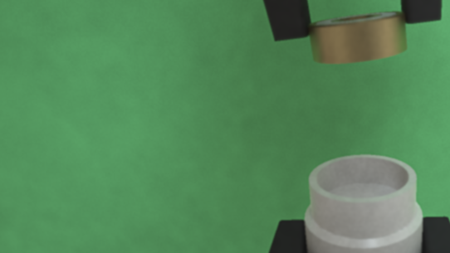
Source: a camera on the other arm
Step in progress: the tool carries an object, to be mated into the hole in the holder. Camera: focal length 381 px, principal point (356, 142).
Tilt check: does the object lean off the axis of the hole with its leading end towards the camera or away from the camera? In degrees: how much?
Away, 1.4°

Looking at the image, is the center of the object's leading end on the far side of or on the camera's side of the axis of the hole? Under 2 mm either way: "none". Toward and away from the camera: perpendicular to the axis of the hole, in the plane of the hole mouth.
Far side

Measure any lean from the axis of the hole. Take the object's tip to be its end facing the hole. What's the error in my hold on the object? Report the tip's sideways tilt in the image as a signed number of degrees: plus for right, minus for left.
5.4°

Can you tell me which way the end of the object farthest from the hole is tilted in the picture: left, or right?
Left
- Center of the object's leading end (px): (360, 53)
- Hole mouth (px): (362, 175)
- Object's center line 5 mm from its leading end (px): (356, 27)
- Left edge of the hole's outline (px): (316, 176)
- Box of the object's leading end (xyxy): [313, 44, 407, 63]
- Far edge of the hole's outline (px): (362, 157)
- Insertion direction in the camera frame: [0.03, 0.93, 0.36]
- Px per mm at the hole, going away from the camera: 2.1
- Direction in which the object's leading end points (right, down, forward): [0.12, 0.92, 0.38]
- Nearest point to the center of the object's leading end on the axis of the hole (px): (359, 56)
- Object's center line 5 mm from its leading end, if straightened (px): (359, 27)
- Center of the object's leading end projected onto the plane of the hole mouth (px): (362, 165)
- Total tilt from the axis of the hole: 5.6°
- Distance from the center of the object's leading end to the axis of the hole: 4.9 mm
